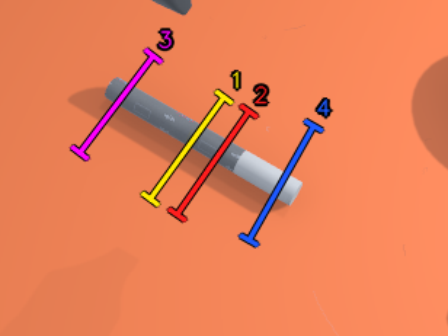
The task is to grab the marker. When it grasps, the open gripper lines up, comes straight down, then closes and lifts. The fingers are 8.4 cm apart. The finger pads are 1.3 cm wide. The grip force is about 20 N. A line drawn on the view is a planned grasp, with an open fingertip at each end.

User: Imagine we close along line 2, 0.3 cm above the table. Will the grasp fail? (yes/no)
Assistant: no
